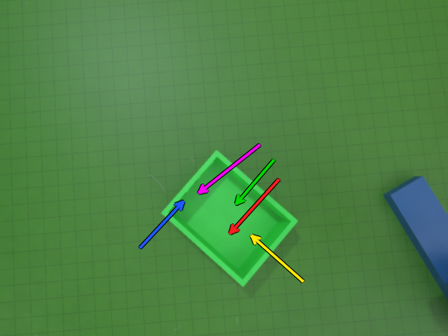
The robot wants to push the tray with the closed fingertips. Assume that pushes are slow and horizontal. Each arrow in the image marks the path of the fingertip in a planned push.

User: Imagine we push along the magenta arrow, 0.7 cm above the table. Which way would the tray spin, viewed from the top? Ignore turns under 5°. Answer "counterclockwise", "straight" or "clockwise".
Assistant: counterclockwise
